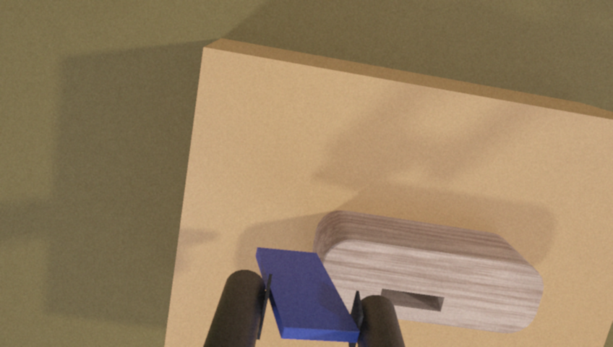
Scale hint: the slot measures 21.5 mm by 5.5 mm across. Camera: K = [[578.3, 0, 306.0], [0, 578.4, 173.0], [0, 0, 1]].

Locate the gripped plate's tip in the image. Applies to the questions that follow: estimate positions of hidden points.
[286, 254]
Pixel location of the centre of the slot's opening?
[411, 300]
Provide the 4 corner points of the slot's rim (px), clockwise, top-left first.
[382, 288], [444, 297], [440, 311], [378, 303]
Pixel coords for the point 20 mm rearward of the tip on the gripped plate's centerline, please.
[299, 285]
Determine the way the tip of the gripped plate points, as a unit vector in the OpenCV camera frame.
[-0.22, -0.30, 0.93]
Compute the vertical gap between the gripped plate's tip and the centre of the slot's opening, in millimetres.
5.1
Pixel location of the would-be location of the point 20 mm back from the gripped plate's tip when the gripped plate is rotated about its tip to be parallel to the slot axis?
[287, 283]
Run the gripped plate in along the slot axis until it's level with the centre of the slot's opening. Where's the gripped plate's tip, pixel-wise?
[285, 247]
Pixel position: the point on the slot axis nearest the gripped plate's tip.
[415, 307]
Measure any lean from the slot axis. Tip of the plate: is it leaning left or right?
Left.
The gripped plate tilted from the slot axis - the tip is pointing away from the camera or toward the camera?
toward
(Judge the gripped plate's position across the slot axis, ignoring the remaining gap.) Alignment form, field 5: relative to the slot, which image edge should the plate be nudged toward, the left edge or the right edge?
Right edge
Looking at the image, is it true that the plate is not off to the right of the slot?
Yes
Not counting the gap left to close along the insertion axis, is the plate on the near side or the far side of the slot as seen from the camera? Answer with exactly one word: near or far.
near
